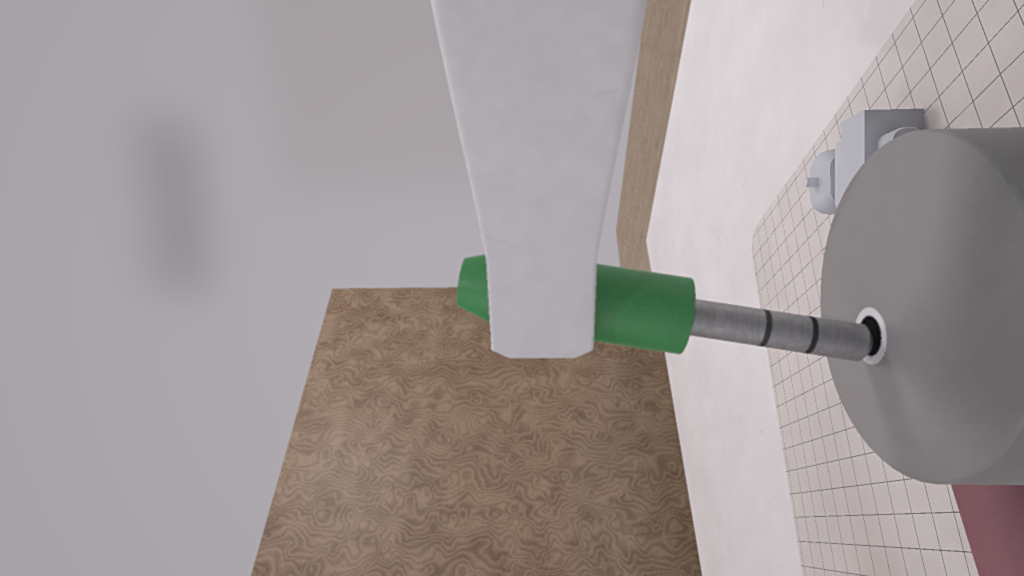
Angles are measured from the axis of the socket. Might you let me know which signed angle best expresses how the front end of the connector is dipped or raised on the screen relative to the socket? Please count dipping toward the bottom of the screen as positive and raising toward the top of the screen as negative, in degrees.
+9°
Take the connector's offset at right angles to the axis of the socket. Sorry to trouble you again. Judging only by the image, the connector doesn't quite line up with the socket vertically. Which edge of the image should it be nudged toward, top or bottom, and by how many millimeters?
Top, 1.3 mm
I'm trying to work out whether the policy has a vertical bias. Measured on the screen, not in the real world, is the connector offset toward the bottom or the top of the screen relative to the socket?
Bottom
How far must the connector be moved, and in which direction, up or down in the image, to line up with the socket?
1.3 mm up
